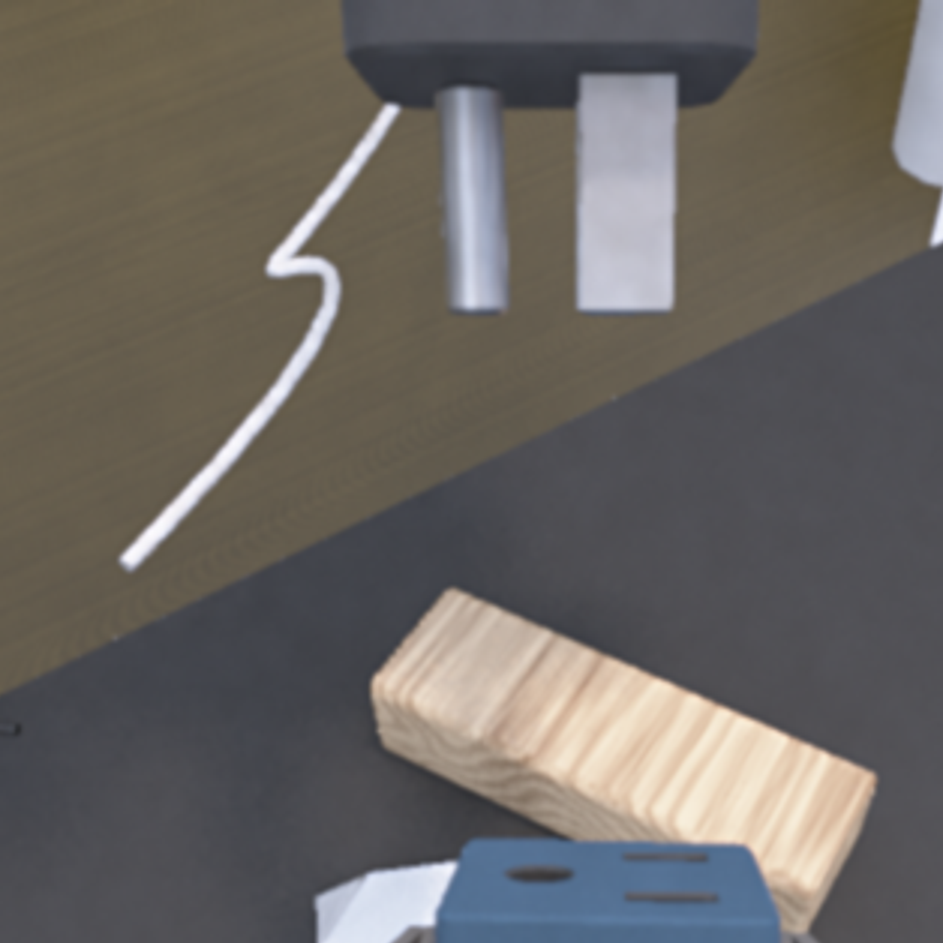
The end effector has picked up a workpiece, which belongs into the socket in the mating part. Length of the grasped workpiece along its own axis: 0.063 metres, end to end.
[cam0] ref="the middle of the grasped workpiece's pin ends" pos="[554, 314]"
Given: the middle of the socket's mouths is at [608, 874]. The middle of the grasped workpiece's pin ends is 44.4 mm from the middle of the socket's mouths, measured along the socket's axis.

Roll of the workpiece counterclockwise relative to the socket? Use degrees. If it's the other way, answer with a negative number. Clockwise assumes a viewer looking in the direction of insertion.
3
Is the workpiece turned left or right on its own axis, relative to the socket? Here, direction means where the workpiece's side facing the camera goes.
Right
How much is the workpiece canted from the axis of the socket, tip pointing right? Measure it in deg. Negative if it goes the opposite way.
1
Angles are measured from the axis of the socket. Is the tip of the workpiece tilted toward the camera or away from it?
away
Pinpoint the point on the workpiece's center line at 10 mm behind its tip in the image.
[552, 165]
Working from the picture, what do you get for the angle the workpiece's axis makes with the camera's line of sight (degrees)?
90
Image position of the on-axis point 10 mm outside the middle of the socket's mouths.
[610, 759]
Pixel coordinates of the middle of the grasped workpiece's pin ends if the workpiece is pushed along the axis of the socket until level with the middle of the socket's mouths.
[552, 875]
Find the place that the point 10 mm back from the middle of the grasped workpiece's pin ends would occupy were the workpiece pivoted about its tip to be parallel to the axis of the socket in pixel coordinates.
[555, 169]
